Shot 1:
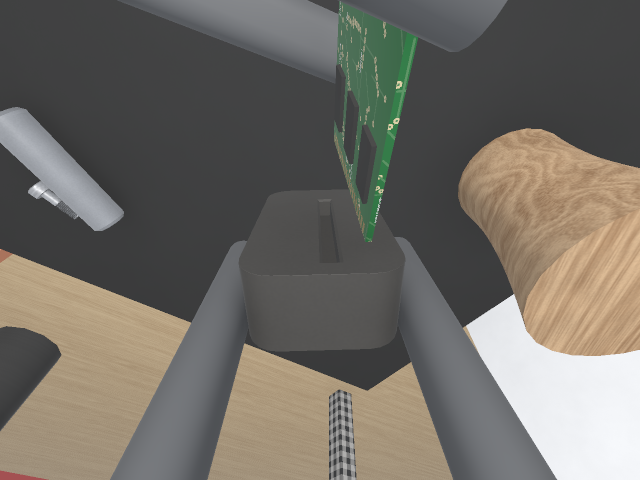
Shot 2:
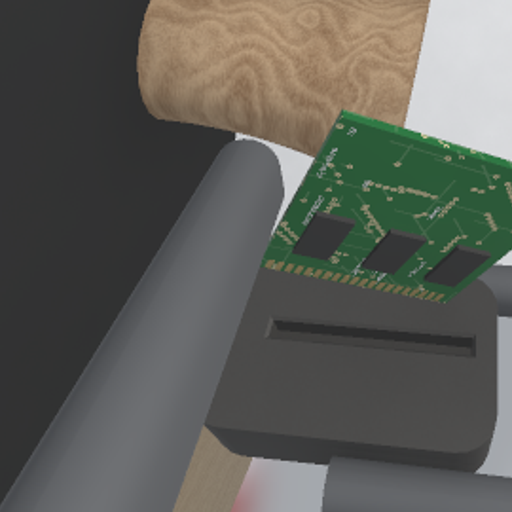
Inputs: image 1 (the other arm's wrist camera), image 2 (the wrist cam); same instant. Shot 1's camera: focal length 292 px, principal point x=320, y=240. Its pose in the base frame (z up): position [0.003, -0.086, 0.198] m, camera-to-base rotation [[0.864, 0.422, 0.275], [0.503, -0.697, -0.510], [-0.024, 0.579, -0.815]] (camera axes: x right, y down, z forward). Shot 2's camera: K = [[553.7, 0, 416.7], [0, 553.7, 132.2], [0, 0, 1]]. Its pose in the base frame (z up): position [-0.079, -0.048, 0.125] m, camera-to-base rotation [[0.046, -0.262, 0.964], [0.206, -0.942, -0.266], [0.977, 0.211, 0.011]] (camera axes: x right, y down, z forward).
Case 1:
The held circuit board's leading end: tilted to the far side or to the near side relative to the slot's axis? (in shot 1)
far side
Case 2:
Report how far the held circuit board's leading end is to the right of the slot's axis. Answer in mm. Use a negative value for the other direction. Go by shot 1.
6.4
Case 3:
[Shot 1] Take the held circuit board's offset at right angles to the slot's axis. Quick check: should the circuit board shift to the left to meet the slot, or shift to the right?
It should shift to the left.
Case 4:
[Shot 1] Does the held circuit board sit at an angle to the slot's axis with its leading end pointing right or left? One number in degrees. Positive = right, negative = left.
-2
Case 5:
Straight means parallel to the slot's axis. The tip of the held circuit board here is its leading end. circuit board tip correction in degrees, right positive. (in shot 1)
2
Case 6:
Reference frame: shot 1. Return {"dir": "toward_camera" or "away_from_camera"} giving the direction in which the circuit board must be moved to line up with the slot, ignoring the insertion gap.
{"dir": "toward_camera"}
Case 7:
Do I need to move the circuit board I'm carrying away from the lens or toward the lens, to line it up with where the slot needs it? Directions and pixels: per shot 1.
I need to move it toward the lens.
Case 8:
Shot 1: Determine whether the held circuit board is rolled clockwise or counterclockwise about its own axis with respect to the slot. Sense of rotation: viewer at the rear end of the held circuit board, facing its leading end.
counterclockwise
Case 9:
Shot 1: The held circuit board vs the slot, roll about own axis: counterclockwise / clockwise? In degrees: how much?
7 deg counterclockwise
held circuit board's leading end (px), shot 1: x=349, y=183
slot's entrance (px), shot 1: x=327, y=223
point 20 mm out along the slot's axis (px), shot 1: x=326, y=152
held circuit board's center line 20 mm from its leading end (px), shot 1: x=356, y=117
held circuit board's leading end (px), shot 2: x=357, y=282
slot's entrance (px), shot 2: x=369, y=336
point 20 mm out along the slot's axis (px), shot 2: x=361, y=292
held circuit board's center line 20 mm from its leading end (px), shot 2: x=395, y=239
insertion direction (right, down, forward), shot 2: [0.02, 0.69, 0.72]
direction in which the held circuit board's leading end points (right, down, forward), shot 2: [-0.44, 0.59, 0.68]
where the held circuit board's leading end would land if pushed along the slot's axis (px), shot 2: x=362, y=306
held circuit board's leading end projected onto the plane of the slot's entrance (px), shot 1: x=348, y=219
